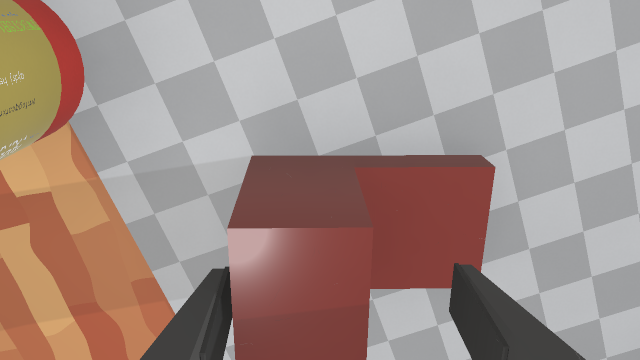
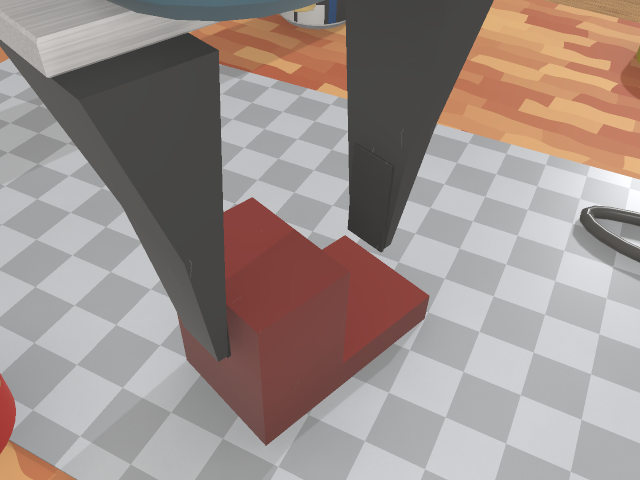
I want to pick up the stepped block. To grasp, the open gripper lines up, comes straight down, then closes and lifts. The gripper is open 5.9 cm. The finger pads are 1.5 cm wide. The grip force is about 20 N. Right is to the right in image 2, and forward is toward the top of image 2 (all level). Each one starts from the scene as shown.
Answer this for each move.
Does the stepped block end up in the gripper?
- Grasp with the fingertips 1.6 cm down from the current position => Yes
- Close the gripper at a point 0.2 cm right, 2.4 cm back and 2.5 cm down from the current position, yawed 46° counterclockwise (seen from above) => No
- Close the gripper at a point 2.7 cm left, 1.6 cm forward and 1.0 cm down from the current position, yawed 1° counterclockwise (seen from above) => Yes
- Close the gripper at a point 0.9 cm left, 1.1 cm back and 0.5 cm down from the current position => Yes
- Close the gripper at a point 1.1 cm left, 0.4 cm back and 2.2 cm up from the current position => No
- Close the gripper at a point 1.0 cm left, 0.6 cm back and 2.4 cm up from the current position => No
